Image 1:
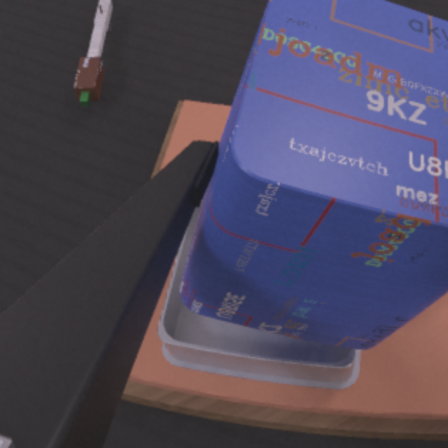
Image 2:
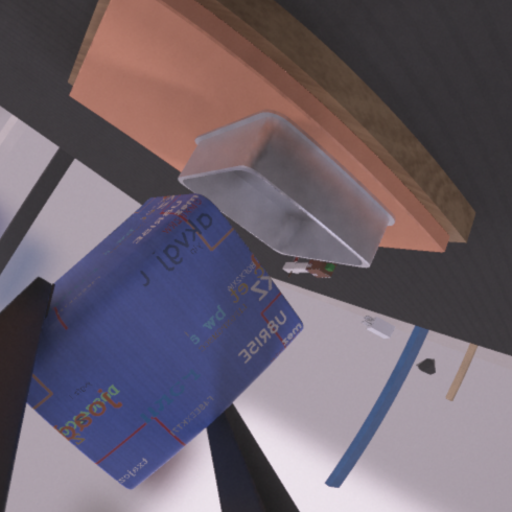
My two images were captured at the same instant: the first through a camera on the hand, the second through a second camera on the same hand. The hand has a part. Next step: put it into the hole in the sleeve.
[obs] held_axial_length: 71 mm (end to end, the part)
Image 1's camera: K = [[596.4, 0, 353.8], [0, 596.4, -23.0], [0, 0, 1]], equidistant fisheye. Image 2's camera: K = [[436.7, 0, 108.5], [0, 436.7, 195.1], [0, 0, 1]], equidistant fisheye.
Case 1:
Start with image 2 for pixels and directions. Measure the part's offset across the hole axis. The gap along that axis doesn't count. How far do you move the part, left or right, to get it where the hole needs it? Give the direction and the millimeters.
7.7 mm right
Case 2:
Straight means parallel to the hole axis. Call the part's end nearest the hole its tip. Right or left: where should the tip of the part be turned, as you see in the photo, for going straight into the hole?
left
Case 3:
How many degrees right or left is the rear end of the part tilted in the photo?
14.6° left.
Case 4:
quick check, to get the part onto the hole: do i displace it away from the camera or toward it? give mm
away from the camera, 4.0 mm
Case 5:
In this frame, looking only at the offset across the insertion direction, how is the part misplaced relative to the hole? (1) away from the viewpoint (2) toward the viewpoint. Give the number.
2
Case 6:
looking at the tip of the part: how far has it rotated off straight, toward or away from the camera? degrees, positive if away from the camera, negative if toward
+8.1°
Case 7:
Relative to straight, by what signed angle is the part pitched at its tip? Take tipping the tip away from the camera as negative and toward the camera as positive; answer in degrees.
-8.1°
